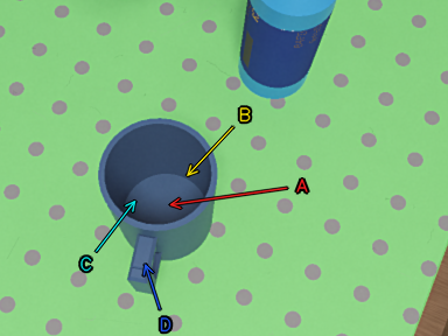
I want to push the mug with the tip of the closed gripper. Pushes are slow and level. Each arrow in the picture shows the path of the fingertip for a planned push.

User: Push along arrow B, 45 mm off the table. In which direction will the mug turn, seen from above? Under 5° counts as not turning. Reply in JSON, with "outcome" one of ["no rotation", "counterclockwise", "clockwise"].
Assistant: {"outcome": "no rotation"}
